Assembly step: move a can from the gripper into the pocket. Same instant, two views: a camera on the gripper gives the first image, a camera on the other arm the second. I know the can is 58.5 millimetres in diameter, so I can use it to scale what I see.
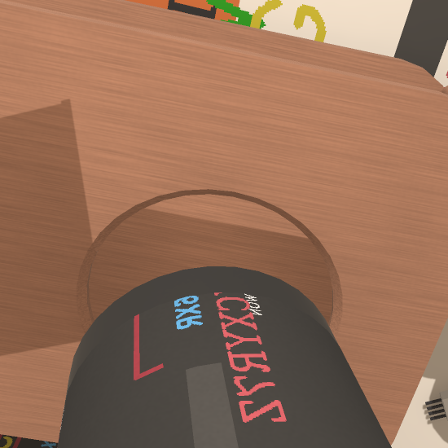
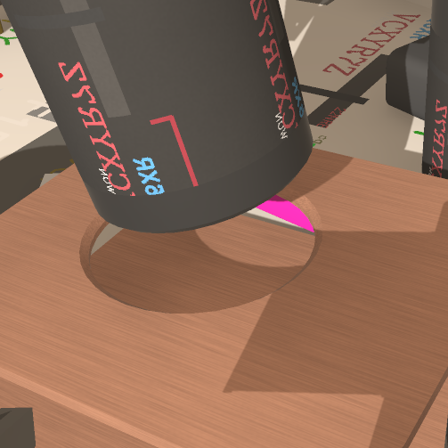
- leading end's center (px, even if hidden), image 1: (207, 376)
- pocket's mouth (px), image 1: (209, 310)
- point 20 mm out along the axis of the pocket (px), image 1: (202, 367)
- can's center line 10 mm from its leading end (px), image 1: (212, 409)
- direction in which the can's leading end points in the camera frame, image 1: [-0.18, -0.41, 0.89]
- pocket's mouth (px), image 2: (201, 233)
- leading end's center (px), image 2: (204, 171)
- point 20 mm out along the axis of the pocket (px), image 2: (192, 168)
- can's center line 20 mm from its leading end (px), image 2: (180, 101)
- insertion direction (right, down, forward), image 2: [0.04, 0.79, 0.61]
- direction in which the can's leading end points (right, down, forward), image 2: [0.23, 0.78, 0.58]
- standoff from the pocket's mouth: 15 mm
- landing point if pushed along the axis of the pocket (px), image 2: (211, 218)
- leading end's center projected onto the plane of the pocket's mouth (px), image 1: (212, 334)

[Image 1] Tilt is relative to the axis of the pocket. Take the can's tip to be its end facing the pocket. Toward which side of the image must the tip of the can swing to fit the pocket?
Right

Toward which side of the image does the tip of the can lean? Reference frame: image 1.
Left

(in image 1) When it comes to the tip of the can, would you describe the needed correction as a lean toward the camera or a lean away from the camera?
Toward

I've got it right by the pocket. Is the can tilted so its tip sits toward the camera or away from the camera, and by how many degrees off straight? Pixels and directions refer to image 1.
Tip away from the camera, 3°

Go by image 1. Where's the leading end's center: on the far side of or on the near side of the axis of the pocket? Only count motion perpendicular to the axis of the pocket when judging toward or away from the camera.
far side

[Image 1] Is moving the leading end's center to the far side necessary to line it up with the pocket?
no
